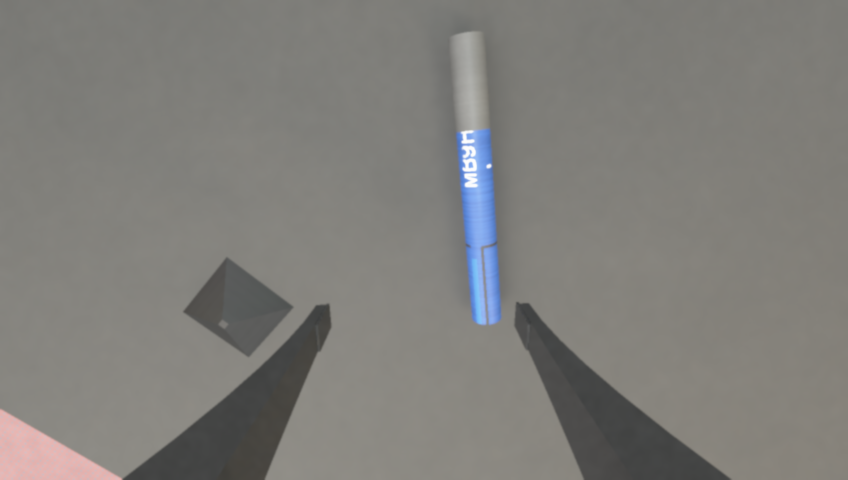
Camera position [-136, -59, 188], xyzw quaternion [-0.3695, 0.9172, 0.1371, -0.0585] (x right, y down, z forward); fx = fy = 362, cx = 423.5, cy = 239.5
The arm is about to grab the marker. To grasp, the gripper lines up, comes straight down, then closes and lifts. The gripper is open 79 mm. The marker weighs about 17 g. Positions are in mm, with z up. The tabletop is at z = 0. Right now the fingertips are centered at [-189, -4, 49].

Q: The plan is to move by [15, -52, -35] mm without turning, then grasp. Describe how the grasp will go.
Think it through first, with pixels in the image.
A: Open fingertips: [392, 189] and [556, 188]
Their height above the table: 14 mm
Way in: clear.
The fingers overlap it by 2 mm from their tips.
They meet a corner or a slope.
That's too steep for friction to hold.
Answer: It slips out of the fingers as they lift.

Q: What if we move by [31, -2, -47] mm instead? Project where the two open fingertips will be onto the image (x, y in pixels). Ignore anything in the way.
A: [309, 233] and [457, 232]

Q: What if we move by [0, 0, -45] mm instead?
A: [350, 274] and [494, 273]

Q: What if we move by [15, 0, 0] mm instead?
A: [303, 293] and [491, 292]

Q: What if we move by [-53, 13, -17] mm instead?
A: [402, 379] and [557, 378]

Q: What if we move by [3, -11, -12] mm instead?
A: [346, 281] and [521, 280]
